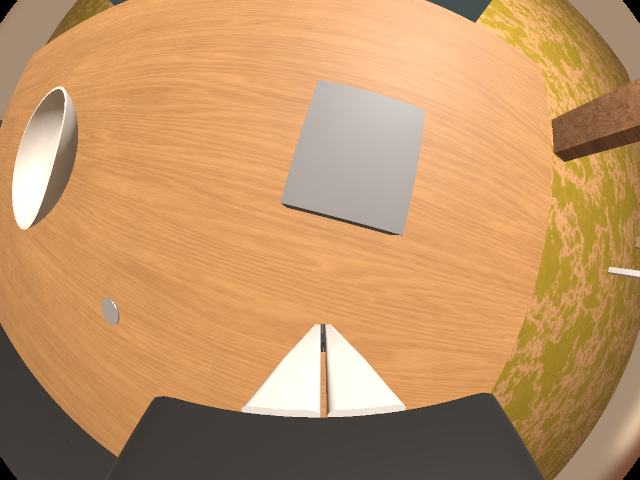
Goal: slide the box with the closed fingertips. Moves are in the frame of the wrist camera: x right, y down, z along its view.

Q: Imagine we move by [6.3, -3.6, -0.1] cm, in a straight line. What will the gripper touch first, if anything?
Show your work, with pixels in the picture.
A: Path of the gripper's tip: [322, 328] to [428, 265]
Height above the table: 1.3 cm to 1.3 cm
Nothing is in the way.
Answer: Nothing

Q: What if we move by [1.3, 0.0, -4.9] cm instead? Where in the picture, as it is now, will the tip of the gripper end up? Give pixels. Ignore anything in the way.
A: [355, 371]

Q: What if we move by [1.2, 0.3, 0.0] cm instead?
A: [342, 333]

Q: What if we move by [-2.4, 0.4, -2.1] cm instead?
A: [275, 349]

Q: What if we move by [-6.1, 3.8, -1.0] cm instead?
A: [224, 383]

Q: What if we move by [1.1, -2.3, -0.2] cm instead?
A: [342, 290]
